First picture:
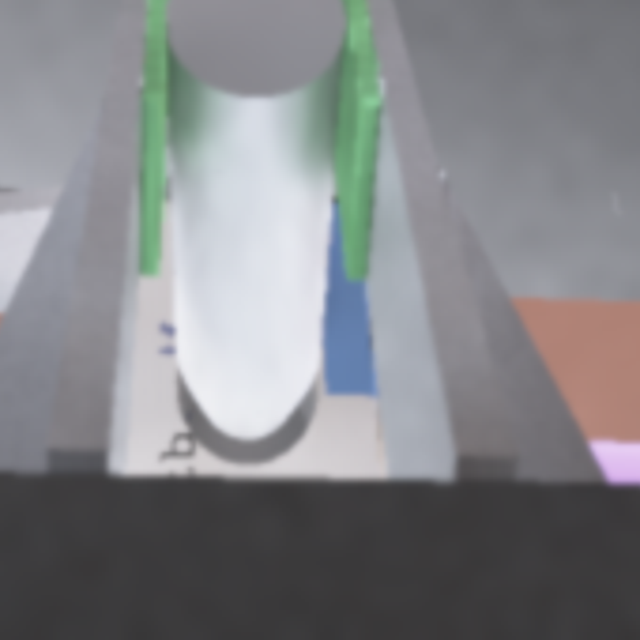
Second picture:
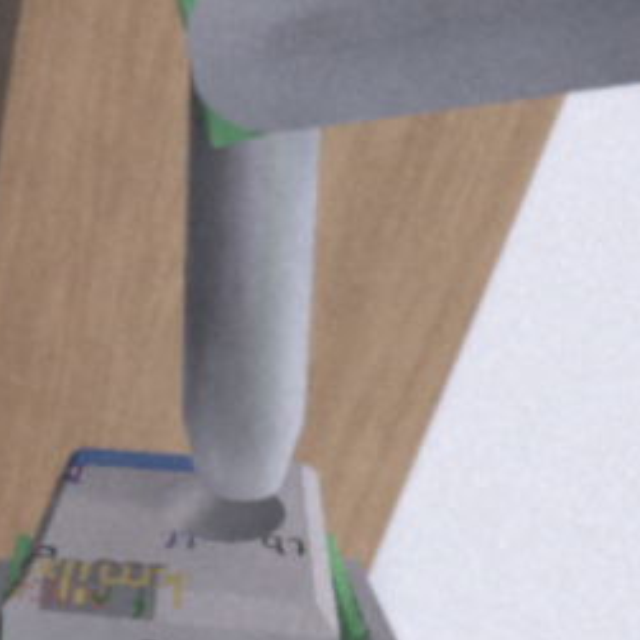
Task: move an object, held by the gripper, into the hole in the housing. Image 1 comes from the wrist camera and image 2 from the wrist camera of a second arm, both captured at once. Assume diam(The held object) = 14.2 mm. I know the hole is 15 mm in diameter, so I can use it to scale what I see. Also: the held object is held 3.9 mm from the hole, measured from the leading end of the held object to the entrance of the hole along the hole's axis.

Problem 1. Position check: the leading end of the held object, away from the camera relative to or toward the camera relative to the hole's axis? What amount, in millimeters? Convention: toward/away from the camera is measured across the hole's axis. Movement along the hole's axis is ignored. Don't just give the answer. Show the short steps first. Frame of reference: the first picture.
The first picture: tip at (247, 384), hole at (247, 383)
The second picture: tip at (238, 479), hole at (222, 507)
Let g be the gap along the axis, d the offset away from the first picture's camera, and s the offset to the right in the first picture
s ≈ 0.0 mm
In the first picture it looks 0.0 mm out along the axis: 0.41 g + 0.91 d = 0.0
In the second picture it looks 3.4 mm out along the axis: 0.87 g + 0.03 d + 0.49 s = 3.4
Solving: g = 4.0 mm, d = -1.8 mm
=> Toward, 1.8 mm
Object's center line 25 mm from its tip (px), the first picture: (250, 251)
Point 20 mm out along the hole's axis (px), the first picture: (250, 282)
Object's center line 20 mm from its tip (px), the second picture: (245, 317)
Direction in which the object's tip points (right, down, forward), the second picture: [-0.01, 0.98, 0.22]
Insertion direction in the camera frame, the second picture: [-0.01, 0.98, 0.22]
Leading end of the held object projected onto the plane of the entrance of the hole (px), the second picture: (237, 509)
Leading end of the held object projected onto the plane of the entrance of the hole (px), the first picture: (246, 402)
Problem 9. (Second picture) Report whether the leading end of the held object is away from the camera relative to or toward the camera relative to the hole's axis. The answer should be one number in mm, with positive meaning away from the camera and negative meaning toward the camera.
-0.1
